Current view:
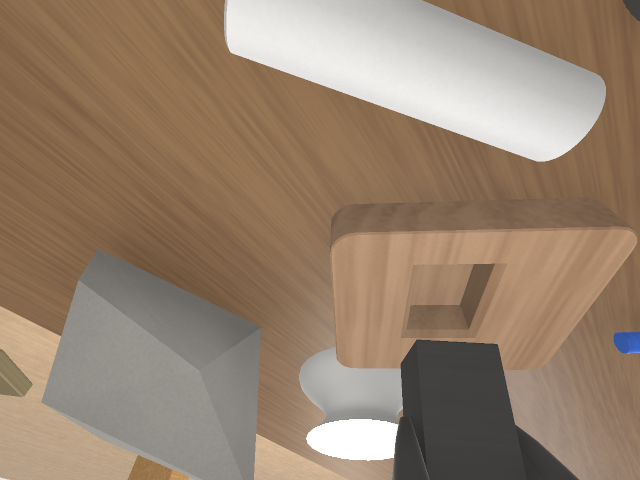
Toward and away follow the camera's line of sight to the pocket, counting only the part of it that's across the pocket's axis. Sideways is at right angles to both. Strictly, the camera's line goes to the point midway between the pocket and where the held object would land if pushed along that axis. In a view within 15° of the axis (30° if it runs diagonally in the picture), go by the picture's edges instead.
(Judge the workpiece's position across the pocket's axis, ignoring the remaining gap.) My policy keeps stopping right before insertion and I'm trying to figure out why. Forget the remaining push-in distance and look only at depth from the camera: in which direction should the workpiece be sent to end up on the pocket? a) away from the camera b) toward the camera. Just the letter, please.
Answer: b
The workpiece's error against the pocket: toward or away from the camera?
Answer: Away
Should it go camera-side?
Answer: Yes.
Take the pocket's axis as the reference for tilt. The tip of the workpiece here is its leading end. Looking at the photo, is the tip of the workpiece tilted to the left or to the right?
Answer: To the right.
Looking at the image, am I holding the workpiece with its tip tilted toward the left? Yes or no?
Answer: No
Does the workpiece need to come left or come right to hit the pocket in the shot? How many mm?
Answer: Right, 5.6 mm
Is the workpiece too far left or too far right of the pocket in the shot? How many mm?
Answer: Left, 5.6 mm
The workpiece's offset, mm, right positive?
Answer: -5.6 mm
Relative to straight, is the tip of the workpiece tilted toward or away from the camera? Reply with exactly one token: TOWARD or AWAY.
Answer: TOWARD
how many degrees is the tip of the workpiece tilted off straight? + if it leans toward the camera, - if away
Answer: +16°
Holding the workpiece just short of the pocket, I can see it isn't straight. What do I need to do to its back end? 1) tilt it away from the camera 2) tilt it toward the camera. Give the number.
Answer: 2
